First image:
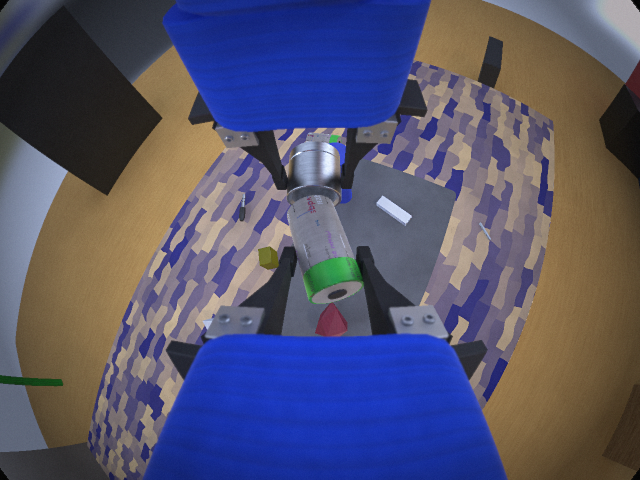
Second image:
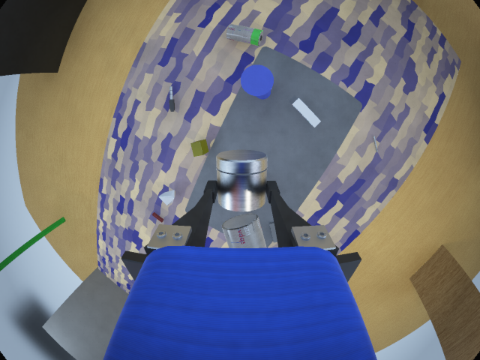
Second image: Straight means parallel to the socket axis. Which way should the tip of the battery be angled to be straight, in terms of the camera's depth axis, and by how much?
Toward the camera, 13.1°
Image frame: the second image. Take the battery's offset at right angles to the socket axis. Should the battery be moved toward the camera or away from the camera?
away from the camera
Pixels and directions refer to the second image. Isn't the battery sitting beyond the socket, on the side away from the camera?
No
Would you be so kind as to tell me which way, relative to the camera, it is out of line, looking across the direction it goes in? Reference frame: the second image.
Toward the camera
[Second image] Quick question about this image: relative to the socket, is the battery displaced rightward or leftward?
It's displaced leftward.
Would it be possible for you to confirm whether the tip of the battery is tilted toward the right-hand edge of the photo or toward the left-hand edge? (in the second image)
It is tilted toward the left-hand edge.
